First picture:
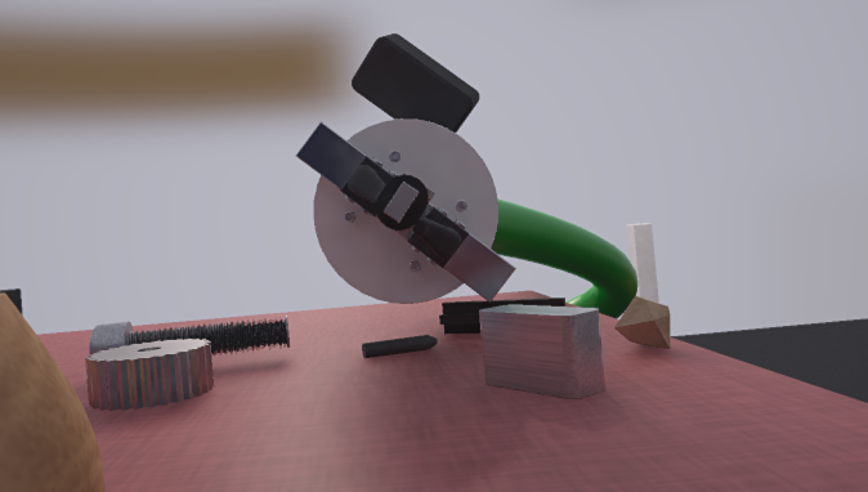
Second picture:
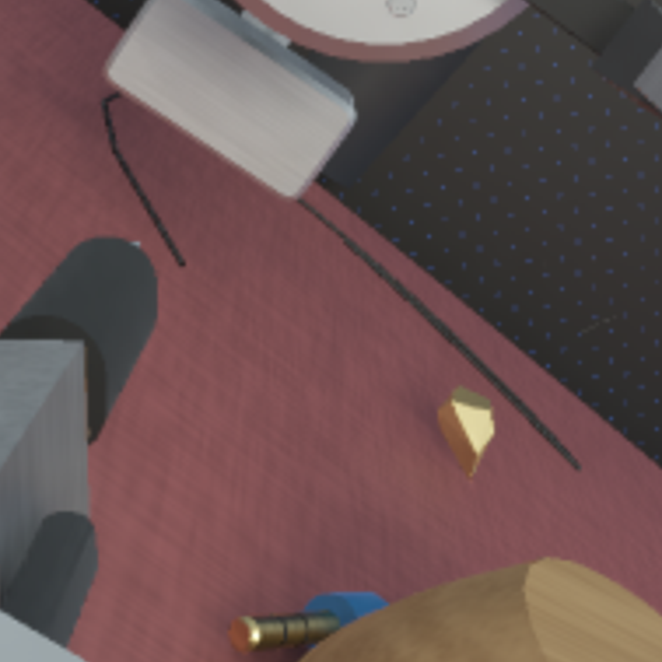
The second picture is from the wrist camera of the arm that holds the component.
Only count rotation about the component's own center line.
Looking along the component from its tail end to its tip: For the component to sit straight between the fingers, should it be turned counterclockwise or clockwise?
Counterclockwise
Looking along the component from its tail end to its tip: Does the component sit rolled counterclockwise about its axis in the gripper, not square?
No
